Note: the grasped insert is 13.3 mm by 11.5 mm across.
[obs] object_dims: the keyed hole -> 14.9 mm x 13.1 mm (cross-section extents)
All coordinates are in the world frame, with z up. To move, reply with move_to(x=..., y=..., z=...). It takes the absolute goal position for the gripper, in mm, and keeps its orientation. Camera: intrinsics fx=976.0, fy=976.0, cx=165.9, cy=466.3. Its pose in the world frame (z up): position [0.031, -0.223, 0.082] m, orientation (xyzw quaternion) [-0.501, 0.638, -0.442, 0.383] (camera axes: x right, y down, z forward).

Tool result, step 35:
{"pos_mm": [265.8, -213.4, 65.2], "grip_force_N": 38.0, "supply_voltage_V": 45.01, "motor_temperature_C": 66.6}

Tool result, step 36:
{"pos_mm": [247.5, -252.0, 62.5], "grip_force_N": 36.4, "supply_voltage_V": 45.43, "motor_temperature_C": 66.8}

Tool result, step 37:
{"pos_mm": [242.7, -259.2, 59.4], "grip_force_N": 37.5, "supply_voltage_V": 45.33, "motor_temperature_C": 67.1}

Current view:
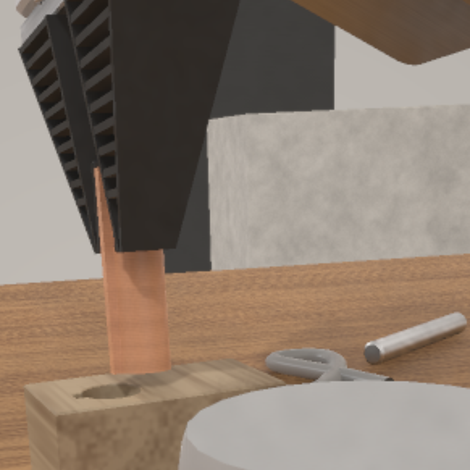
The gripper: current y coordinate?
-259.2 mm
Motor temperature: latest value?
67.1 C
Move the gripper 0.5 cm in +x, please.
move_to(x=247.7, y=-259.2, z=59.4)
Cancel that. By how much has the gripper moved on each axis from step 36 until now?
[-4.8, -7.2, -3.1]
